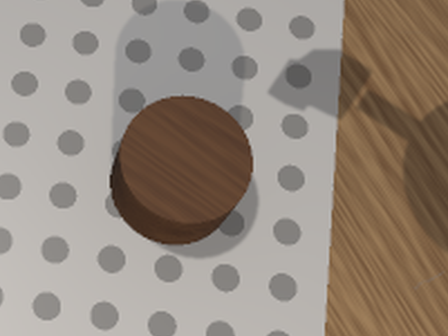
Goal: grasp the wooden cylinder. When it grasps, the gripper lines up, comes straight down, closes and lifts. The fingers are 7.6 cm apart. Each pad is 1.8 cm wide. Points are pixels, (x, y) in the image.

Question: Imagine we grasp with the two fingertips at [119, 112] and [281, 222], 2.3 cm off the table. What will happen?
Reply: It's held firmly, and lifts cleanly.
